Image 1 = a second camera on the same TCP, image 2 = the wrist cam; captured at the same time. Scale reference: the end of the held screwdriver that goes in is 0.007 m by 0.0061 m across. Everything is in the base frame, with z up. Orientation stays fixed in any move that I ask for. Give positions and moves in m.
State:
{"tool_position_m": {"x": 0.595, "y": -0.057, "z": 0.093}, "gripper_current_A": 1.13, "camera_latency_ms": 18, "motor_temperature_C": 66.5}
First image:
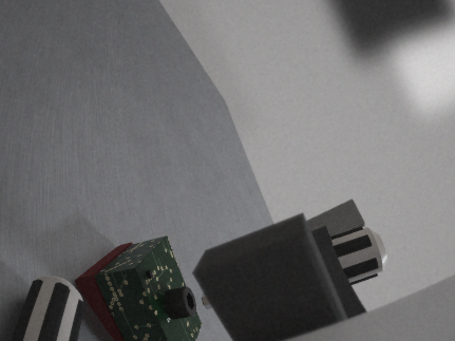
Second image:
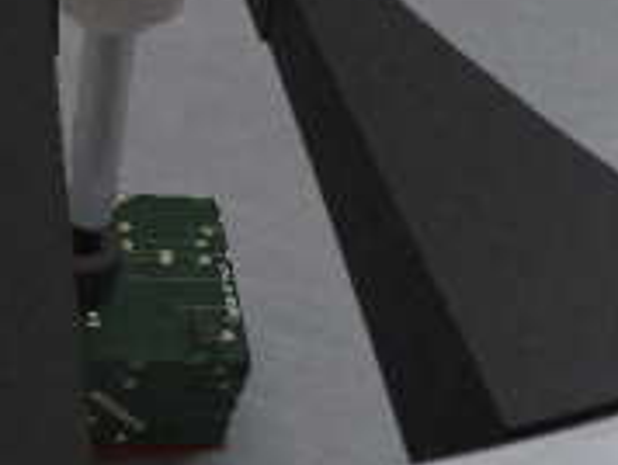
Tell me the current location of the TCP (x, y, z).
{"x": 0.595, "y": -0.057, "z": 0.093}
